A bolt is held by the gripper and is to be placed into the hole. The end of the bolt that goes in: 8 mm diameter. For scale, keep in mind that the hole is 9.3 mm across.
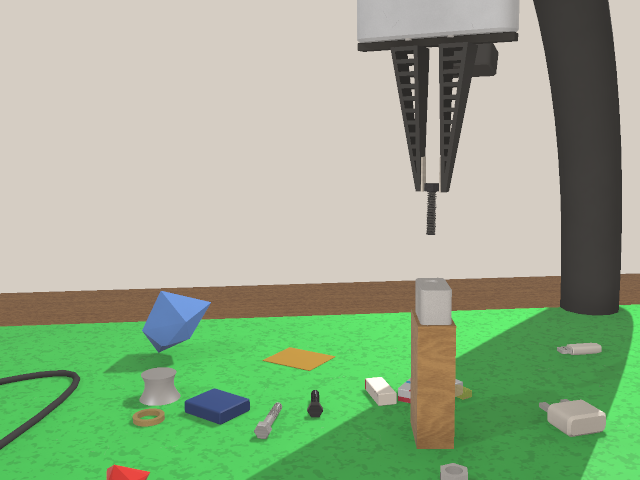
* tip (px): (430, 234)
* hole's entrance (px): (430, 281)
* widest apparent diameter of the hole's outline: 11 px
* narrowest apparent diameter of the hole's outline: 3 px
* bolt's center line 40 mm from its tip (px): (432, 185)
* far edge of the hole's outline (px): (430, 280)
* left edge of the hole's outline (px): (424, 281)
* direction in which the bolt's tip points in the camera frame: [-0.01, 0.99, 0.12]
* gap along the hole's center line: 39.2 mm
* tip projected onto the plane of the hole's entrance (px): (430, 281)
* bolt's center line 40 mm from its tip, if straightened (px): (431, 185)
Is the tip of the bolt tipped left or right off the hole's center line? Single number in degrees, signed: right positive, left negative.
-0.9
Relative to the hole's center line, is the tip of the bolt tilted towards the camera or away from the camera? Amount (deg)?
towards, 2.9 degrees
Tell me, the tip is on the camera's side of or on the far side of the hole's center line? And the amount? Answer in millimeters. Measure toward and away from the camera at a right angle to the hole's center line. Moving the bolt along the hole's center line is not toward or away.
Unclear from this view: somewhere between 13.0 mm to the camera's side and 3.0 mm to the far side. A closer look or another angle would help.
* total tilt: 3.0 degrees
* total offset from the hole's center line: 0.8 mm
